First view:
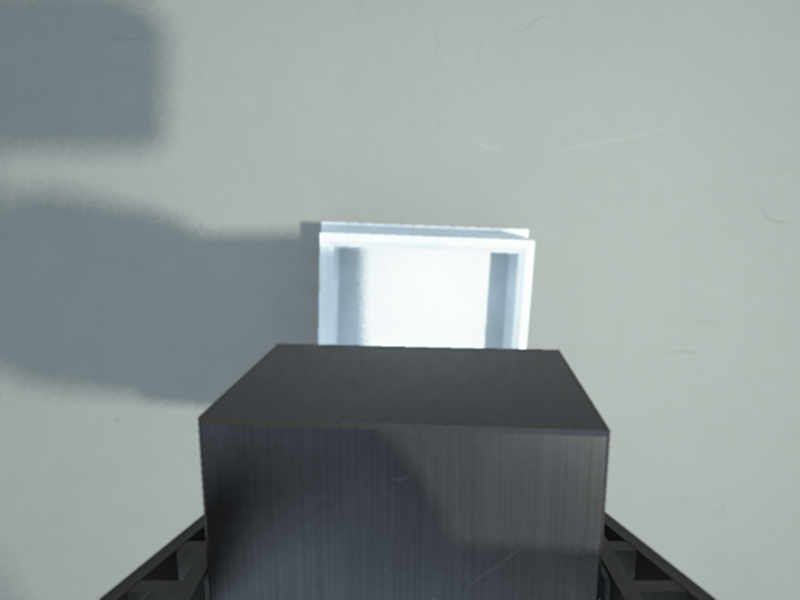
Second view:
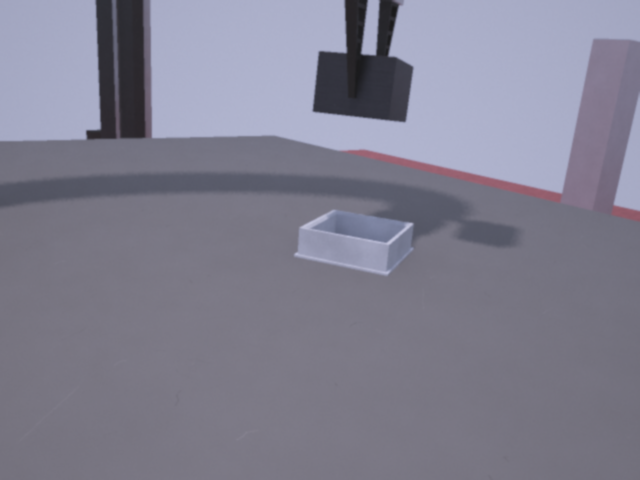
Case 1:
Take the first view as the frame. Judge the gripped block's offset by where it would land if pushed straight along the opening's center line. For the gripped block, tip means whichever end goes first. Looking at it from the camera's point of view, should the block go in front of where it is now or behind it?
front

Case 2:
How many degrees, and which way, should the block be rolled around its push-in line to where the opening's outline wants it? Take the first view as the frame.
2° clockwise.

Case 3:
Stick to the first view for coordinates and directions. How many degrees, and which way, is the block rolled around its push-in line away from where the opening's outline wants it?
2° counterclockwise.

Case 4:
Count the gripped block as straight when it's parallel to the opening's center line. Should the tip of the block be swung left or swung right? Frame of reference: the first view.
It should be swung left.

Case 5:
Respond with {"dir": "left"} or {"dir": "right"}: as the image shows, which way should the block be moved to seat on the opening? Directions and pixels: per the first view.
{"dir": "right"}

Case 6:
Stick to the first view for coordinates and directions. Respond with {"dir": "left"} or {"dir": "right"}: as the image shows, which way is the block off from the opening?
{"dir": "left"}
